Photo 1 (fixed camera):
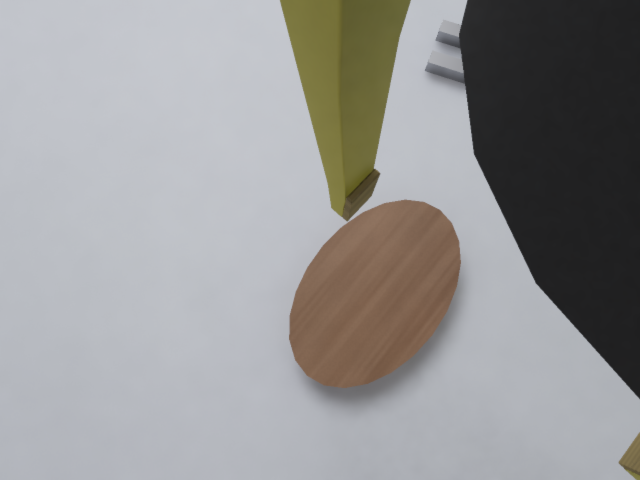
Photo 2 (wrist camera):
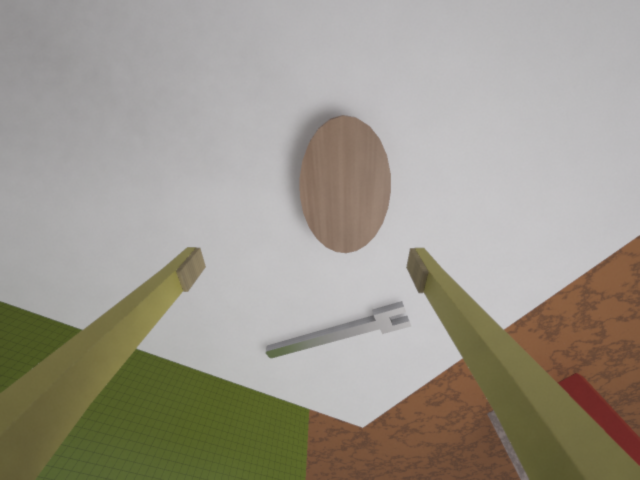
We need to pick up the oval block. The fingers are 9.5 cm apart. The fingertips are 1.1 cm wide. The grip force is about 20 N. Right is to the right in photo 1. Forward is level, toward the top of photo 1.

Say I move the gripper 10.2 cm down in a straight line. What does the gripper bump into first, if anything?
The oval block
